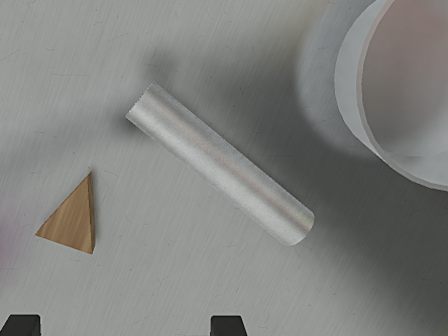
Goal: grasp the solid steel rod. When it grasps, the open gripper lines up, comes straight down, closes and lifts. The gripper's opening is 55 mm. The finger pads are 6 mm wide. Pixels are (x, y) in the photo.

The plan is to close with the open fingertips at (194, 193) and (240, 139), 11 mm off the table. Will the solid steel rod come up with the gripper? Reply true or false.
true
